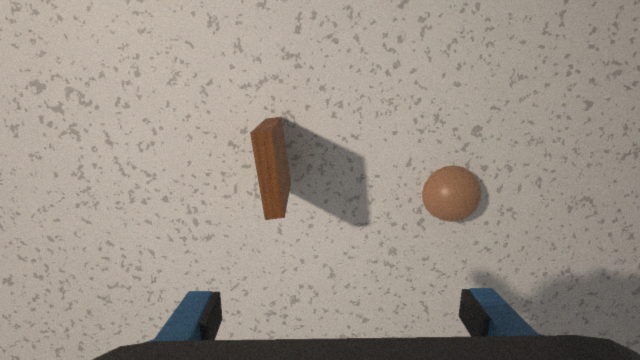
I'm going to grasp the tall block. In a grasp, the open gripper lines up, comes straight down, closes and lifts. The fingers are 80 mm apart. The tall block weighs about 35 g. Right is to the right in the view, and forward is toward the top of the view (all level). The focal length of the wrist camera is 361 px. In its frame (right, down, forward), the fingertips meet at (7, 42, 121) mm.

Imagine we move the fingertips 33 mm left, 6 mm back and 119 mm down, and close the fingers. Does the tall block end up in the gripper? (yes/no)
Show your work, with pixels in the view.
Open fingertips: (215, 203) and (337, 202)
Their height above the table: 74 mm
Way in: clear.
The fingers overlap it by 5 mm from their tips.
Width at the pads: 14 mm
Once gripped, the pads press on it head-on.
Weight: about 35 g
Center of mass: (274, 162), 20 mm horizontally from the middle of where it's gripped
The pads can hold that.
Answer: yes

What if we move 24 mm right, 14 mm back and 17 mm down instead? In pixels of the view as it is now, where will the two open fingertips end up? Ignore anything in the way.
(297, 309) and (499, 306)

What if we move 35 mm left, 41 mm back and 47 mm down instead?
(177, 320) and (341, 318)

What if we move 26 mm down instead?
(237, 265) and (433, 263)

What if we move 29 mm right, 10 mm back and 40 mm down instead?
(309, 269) and (484, 268)
